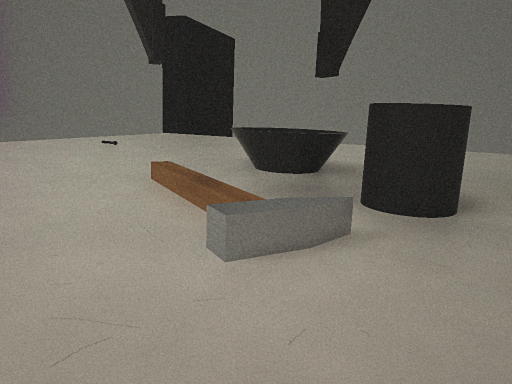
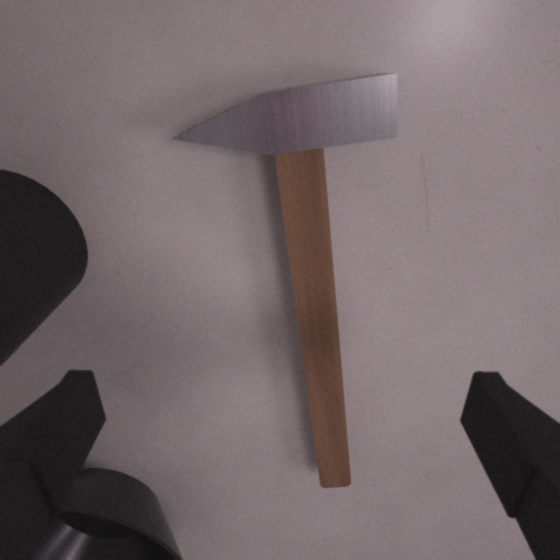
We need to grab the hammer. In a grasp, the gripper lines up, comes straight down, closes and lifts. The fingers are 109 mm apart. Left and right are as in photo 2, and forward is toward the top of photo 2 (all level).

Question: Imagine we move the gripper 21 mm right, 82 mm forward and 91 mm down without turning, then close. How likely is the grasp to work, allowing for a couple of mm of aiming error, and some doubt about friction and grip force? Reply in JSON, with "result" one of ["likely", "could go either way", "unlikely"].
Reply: {"result": "unlikely"}

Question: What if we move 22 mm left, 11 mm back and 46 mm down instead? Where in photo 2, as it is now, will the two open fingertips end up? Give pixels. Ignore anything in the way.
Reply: (98, 334) and (361, 335)

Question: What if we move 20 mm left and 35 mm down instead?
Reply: (83, 329) and (373, 330)

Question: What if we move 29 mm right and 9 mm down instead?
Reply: (203, 376) and (547, 377)

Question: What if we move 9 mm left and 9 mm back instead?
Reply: (78, 416) and (431, 417)

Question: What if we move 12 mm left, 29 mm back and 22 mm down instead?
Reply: (109, 409) and (395, 411)

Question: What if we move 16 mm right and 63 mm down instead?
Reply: (194, 292) and (443, 293)
